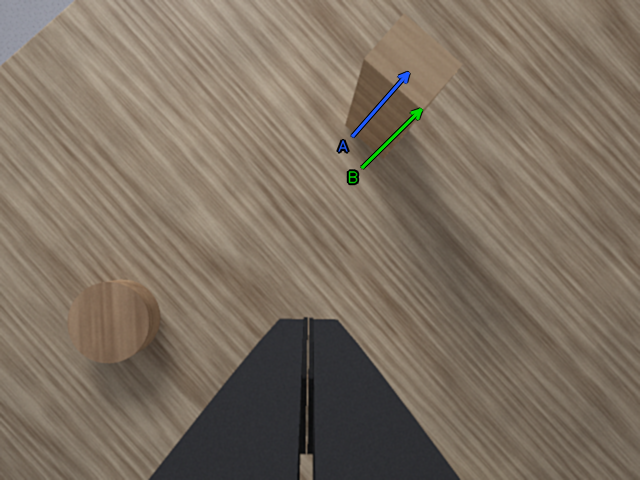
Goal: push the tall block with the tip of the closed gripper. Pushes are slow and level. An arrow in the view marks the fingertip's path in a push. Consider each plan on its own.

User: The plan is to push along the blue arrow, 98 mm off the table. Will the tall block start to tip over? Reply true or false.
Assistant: true

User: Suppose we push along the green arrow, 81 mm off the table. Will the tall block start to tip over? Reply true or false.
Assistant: true
